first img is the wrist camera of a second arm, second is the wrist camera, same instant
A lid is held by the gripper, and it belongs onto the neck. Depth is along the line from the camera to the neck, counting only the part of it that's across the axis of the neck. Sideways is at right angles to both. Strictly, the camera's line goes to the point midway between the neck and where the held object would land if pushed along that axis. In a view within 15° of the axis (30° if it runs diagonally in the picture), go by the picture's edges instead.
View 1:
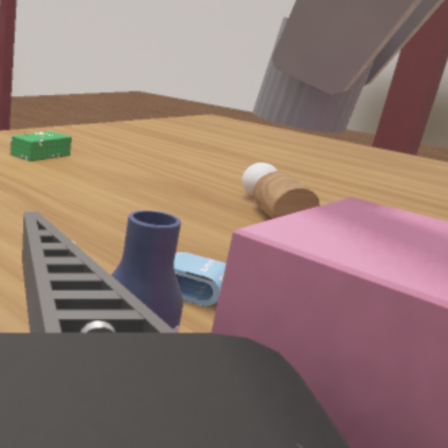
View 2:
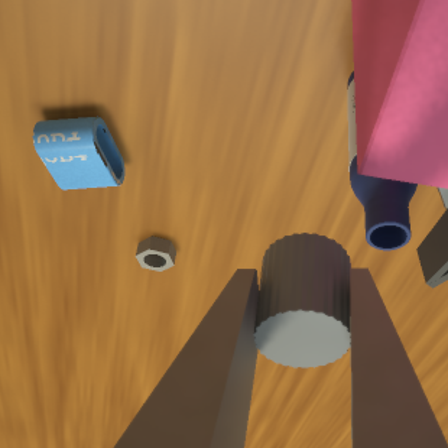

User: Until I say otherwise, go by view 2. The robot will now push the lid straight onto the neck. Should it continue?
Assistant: No. Tilt the lid's rear end 6° away from the camera, pivoting on its leading end. Move the lid 19 mm right and 20 mm away from the camera. Then guide it straight on.
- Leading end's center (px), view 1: (297, 120)
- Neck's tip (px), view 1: (154, 218)
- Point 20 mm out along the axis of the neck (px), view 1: (169, 128)
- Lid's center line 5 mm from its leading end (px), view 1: (306, 96)
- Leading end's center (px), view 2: (306, 263)
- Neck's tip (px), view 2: (388, 237)
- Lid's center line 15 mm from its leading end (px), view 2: (303, 322)
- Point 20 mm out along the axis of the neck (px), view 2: (393, 304)
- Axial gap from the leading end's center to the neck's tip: 22 mm
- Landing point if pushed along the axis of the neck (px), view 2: (309, 184)
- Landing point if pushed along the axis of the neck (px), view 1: (273, 220)

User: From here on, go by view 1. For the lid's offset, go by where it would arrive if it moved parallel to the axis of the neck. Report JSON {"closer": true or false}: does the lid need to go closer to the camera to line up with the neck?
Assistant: {"closer": true}

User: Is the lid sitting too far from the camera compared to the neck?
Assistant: Yes
